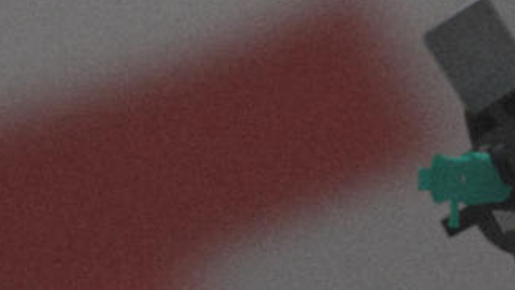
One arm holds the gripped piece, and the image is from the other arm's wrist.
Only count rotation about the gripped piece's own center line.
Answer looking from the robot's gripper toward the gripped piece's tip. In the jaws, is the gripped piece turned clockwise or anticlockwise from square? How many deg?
29° anticlockwise

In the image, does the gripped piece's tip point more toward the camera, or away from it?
toward

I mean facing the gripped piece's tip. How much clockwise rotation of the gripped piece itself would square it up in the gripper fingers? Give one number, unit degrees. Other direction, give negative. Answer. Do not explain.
-29
